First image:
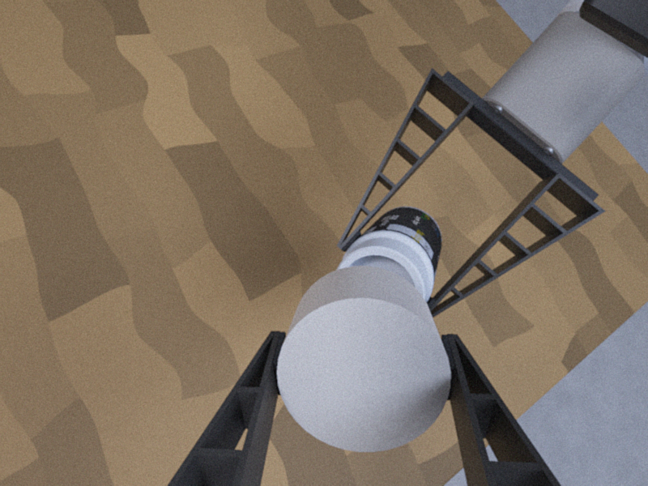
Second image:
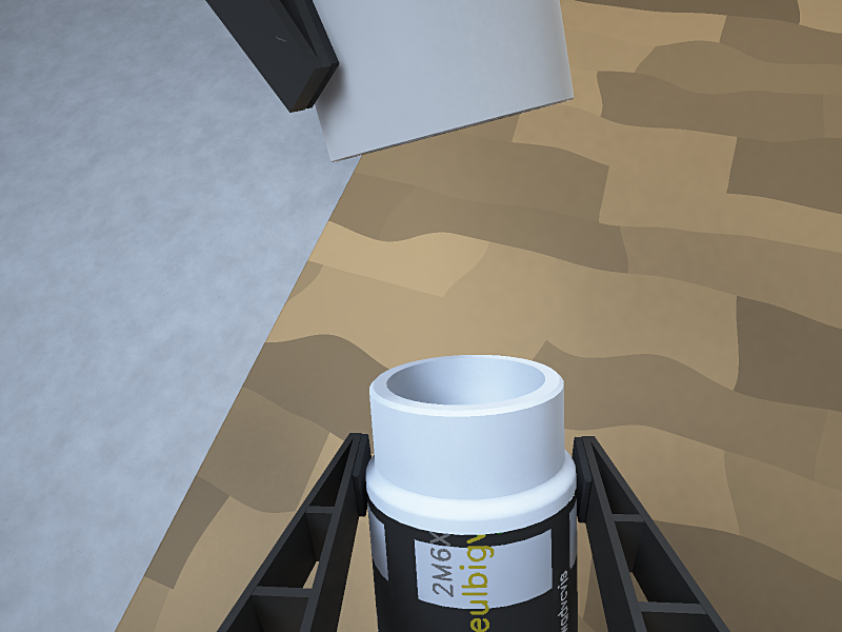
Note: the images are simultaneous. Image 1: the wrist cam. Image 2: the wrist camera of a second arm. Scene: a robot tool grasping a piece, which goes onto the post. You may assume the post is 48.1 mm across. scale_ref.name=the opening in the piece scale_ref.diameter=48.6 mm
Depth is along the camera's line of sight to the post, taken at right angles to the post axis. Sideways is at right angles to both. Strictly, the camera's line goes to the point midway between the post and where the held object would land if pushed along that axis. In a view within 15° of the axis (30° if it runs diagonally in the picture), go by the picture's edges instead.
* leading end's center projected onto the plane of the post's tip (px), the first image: [388, 282]
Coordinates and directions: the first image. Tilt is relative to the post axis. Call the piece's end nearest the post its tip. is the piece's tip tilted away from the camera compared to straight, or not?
yes
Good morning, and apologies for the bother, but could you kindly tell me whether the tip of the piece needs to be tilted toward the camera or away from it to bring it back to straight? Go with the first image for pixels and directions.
Toward
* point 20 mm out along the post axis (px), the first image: [368, 306]
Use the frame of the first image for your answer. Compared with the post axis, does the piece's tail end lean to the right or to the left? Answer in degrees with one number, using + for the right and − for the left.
11.8
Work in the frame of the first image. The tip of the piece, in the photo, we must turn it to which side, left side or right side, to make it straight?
right
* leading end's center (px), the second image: [449, 132]
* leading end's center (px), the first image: [362, 331]
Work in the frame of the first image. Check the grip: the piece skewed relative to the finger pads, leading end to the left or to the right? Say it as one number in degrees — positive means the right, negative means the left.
0.1
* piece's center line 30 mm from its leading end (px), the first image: [362, 375]
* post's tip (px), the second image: [464, 378]
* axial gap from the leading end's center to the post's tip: 58 mm
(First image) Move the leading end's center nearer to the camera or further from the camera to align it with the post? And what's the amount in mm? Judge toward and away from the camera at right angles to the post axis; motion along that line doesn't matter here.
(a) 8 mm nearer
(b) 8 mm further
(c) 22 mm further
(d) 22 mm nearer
b
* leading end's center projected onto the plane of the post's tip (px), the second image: [461, 388]
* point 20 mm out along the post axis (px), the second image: [461, 299]
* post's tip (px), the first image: [377, 291]
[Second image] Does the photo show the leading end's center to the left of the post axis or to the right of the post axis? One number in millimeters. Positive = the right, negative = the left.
-1
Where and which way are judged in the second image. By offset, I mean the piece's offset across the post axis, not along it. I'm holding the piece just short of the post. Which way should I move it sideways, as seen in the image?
Right.
